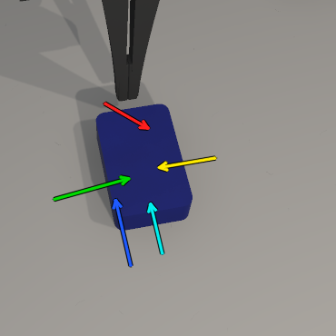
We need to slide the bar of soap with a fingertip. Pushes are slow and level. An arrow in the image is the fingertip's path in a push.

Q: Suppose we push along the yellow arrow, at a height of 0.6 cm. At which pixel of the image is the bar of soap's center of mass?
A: [142, 165]

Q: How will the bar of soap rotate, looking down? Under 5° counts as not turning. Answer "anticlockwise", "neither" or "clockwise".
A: neither
